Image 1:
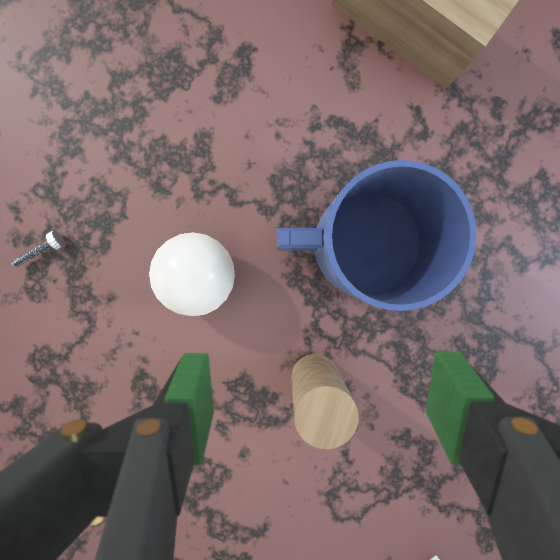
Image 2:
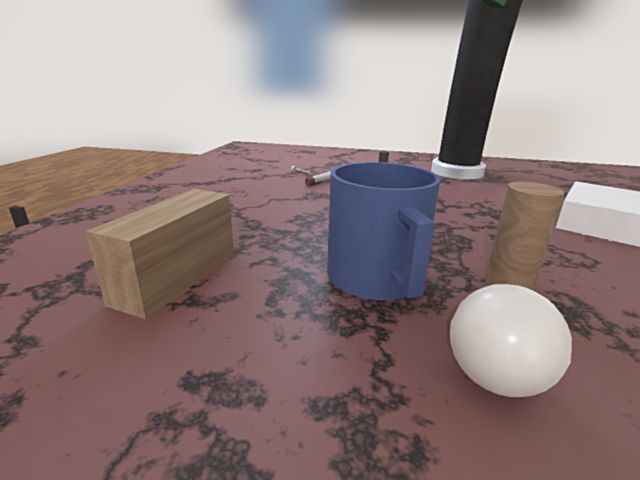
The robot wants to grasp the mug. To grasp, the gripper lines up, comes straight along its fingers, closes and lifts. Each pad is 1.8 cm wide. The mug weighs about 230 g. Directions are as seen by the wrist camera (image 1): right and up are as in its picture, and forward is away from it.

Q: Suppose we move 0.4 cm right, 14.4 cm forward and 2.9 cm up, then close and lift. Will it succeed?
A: No.

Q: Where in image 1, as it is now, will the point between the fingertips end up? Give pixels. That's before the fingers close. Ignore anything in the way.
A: (304, 280)

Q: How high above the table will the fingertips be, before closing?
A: 5.9 cm

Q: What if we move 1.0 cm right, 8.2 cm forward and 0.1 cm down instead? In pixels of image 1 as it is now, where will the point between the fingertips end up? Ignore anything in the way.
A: (323, 342)

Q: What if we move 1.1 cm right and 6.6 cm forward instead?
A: (330, 345)
